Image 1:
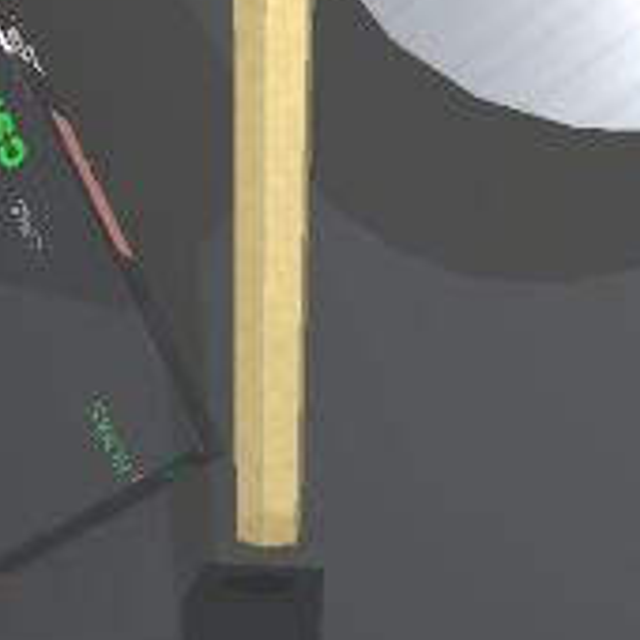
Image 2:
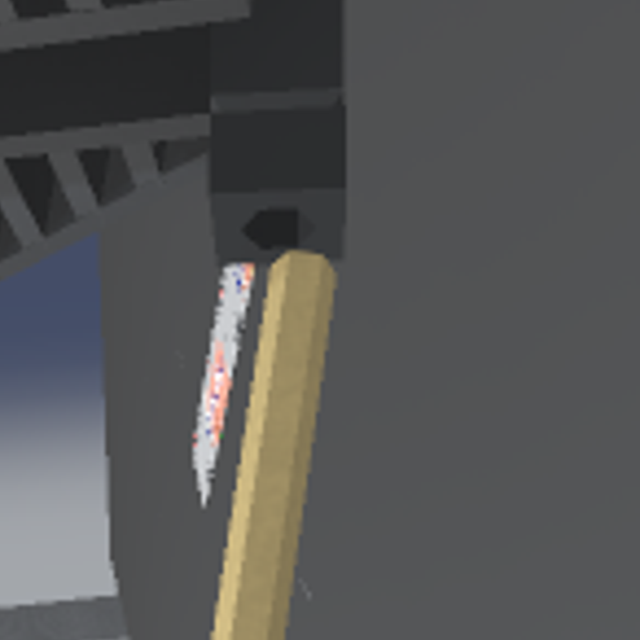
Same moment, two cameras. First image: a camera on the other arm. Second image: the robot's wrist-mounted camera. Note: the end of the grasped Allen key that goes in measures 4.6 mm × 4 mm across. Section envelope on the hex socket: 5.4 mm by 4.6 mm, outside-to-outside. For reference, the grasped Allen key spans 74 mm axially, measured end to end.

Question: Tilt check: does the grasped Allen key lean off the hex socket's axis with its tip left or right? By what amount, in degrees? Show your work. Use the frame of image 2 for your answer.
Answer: Tip at (304, 265)
20 mm back along its center line: (264, 530)
If it were straight, that would be at (307, 532)
The difference has a component of 42.6 px left
At about 15.2 px/mm, that's 42.6 / 15.2 = 2.8 mm
Its tail end leans asin(2.8 / 20) = 8° that way, so its tip points right
=> Right, 8°
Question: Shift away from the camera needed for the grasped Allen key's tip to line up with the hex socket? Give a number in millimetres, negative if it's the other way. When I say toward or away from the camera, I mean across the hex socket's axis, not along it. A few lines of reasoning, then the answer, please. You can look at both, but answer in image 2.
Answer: Image 2: tip at (304, 265), hex socket at (278, 229)
Image 1: tip at (269, 538), hex socket at (257, 583)
Let g be the gap along the axis, d the offset away from image 2's camera, and s the offset to the right in image 2
s ≈ 1.8 mm
In image 2 it looks 2.5 mm out along the axis: 0.82 g + 0.57 d - 0.01 s = 2.5
In image 1 it looks 0.7 mm across the axis (right is positive): 0.99 d + 0.1 s = 0.7
Solving: g = 2.7 mm, d = 0.5 mm
=> -0.5
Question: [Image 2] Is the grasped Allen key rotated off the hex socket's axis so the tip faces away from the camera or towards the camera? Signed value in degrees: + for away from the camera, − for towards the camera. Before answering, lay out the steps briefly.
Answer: If it were straight, the grasped Allen key would be seen about 57° from end-on
It's seen about 57° from end-on
Its tail end leans 57 - 57 = 0°
=> 0
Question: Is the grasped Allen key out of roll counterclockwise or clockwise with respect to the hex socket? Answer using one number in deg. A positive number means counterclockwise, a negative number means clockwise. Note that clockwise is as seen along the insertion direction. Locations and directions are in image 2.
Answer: -5
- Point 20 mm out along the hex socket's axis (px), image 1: (261, 268)
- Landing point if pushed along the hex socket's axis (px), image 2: (304, 232)
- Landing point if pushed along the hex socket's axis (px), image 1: (268, 576)
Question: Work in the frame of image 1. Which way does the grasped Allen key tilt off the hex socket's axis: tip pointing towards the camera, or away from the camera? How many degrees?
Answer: Away, 8°
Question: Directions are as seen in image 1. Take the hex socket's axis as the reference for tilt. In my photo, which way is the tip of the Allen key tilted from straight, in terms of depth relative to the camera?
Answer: Away from the camera
